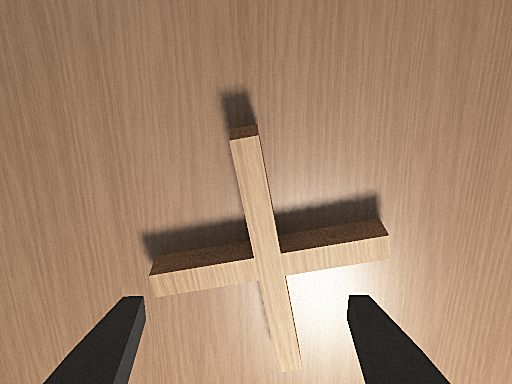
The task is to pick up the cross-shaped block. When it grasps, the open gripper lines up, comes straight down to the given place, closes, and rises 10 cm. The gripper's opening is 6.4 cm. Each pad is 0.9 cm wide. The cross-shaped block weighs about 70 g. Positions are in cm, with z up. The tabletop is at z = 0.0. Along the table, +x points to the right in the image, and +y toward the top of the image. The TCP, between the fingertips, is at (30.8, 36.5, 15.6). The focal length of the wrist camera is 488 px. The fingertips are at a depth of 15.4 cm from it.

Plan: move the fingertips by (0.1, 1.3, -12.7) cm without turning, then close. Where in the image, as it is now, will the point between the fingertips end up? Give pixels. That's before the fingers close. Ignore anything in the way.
(248, 145)

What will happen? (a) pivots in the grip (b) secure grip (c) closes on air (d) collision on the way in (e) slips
c

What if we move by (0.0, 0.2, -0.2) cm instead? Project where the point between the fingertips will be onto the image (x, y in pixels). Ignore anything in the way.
(246, 297)

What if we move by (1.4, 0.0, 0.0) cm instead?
(290, 306)

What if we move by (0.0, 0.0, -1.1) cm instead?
(246, 286)
